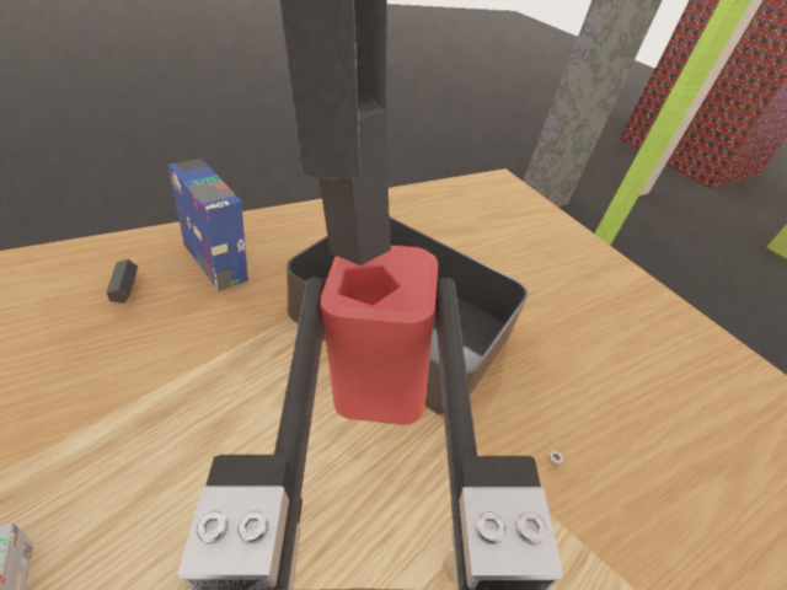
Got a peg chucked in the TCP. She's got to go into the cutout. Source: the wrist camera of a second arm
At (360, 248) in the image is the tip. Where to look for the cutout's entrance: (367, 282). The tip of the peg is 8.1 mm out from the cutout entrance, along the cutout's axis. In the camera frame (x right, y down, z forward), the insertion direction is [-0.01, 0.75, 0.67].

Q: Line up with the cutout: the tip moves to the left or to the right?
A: right
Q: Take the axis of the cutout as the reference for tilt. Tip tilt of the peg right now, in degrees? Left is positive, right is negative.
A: -2°
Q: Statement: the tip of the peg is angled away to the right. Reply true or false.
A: true
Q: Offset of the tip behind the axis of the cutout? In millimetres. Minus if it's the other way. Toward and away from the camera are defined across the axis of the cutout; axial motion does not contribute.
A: 7.3
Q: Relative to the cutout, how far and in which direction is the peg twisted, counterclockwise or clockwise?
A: It's twisted 8° clockwise.
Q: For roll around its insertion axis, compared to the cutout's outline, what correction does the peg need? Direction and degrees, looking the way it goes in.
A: Counterclockwise 8°
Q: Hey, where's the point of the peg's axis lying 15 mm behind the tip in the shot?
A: (356, 207)
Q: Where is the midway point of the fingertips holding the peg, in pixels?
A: (347, 154)
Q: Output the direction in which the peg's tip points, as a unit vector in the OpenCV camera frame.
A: [0.03, 0.74, 0.67]
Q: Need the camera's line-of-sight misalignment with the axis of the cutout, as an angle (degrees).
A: 50
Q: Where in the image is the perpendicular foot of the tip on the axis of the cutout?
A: (367, 262)
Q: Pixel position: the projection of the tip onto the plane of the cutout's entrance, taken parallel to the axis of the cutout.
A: (361, 268)
